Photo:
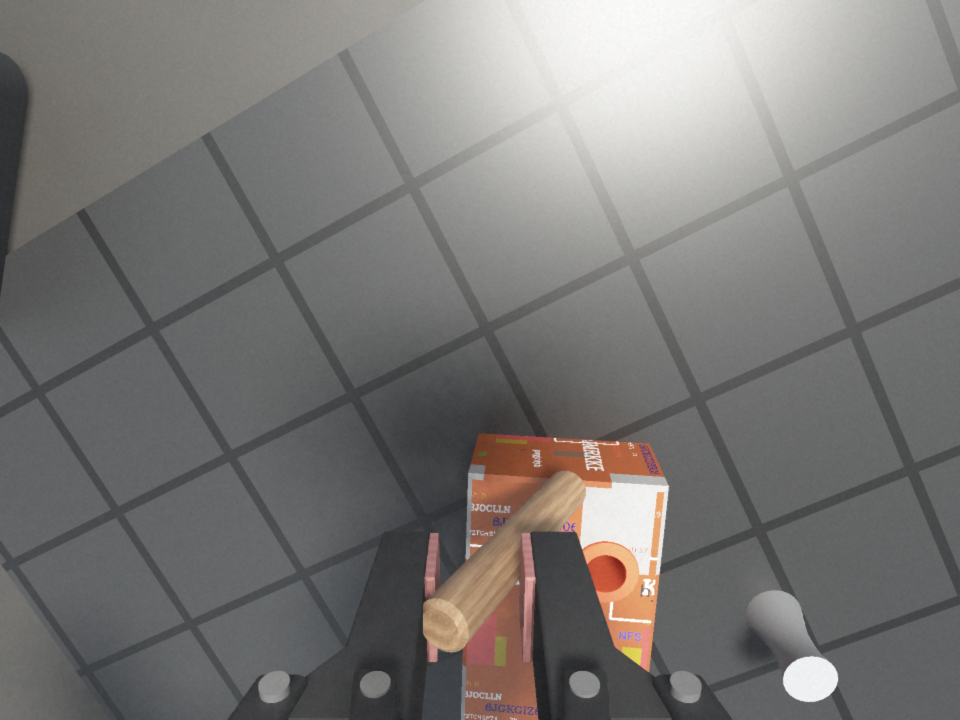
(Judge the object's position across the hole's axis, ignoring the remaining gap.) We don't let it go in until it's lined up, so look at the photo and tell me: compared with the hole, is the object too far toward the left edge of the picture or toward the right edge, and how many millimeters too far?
Toward the left edge, 6.7 mm

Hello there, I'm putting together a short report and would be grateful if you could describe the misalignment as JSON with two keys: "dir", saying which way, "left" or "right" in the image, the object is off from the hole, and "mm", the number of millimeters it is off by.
{"dir": "left", "mm": 6.7}

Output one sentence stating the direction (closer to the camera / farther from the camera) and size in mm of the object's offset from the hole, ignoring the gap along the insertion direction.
The object is 30.7 mm closer to the camera.

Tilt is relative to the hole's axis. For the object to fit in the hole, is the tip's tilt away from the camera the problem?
Yes

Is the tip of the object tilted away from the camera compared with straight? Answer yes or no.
yes

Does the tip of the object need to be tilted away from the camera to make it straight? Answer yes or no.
no

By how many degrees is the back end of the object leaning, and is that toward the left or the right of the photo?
21.3°, toward the left.
